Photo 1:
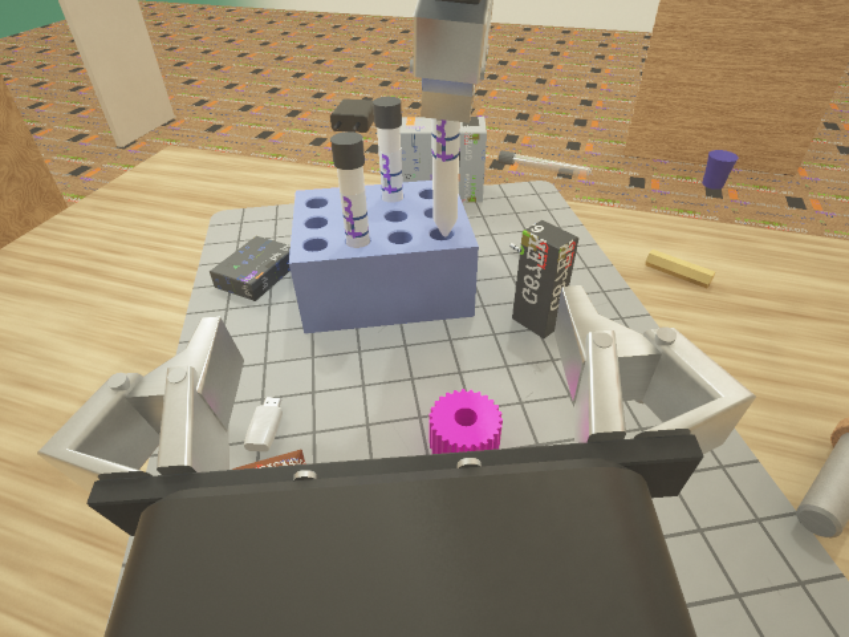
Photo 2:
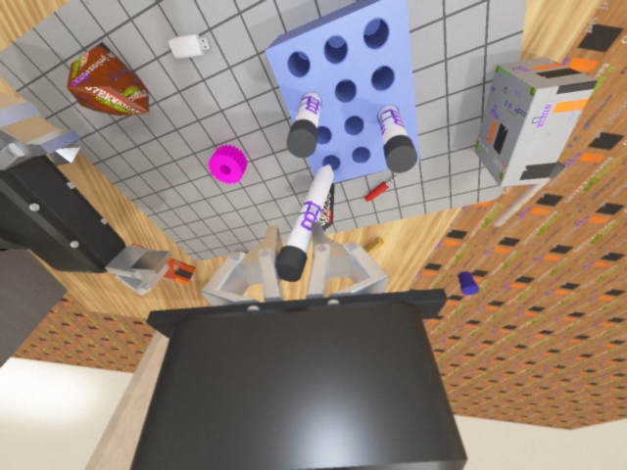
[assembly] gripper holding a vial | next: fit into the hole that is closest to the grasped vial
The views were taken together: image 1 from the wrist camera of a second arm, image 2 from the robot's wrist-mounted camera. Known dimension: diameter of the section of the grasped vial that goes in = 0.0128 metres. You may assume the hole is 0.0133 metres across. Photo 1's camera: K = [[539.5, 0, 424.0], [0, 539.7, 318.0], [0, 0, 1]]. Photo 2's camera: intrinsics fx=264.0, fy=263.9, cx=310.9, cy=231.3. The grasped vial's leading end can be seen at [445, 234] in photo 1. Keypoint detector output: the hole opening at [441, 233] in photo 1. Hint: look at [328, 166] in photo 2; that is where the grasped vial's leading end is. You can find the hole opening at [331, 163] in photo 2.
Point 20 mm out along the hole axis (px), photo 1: [441, 200]
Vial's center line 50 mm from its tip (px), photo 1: [445, 155]
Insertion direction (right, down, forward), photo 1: [0.02, 0.75, 0.66]
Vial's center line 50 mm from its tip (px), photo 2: [312, 207]
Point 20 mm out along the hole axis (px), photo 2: [330, 178]
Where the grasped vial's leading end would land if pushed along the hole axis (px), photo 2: [328, 166]
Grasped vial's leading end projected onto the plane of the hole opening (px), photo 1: [445, 235]
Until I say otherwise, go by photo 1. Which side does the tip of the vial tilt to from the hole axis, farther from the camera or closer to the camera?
Farther
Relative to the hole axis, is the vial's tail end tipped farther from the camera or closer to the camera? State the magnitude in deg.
Closer, 9.9°
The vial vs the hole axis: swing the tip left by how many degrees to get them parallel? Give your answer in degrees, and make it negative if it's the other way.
0.3
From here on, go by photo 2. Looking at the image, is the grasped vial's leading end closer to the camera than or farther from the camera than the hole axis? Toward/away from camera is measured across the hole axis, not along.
Farther
